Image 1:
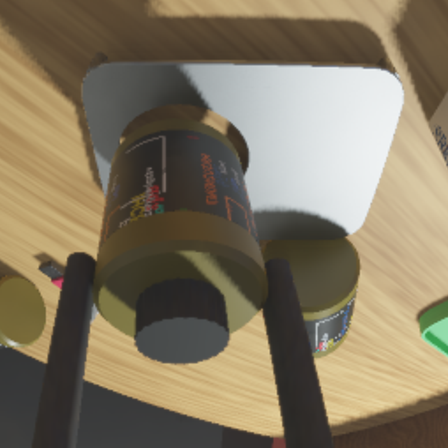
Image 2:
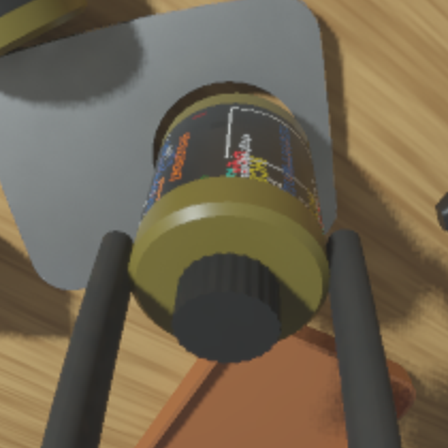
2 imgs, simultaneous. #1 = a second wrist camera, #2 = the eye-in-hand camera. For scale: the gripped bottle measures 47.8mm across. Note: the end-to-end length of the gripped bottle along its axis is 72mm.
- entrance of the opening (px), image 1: (183, 157)
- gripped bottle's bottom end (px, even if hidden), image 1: (175, 171)
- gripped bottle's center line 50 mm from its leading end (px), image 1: (179, 277)
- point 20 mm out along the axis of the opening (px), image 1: (177, 197)
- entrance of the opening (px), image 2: (227, 154)
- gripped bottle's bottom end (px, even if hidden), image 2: (236, 158)
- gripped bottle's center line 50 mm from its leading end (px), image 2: (229, 262)
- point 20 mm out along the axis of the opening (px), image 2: (233, 178)
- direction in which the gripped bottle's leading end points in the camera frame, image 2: [0.00, -0.68, 0.73]
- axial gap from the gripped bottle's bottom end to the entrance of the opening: 6.8 mm
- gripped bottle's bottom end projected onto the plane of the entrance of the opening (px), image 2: (234, 151)
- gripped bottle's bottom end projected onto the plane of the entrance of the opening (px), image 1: (177, 159)
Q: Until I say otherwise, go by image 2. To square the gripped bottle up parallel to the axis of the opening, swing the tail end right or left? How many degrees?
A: right, 9 deg
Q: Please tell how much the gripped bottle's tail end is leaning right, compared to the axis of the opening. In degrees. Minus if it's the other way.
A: -9
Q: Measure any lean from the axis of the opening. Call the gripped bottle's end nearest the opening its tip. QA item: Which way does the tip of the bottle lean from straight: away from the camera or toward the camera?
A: The tip leans 7° toward the camera.
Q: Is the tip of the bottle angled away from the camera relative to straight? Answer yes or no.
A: no
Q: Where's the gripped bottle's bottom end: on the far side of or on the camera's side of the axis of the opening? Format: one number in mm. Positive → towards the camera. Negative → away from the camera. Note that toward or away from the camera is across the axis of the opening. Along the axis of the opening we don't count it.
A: 0.6
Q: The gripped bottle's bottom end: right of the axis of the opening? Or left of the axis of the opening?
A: right
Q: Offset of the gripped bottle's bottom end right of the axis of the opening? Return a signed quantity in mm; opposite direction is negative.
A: 2.3
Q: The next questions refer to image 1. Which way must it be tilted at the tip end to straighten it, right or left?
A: right
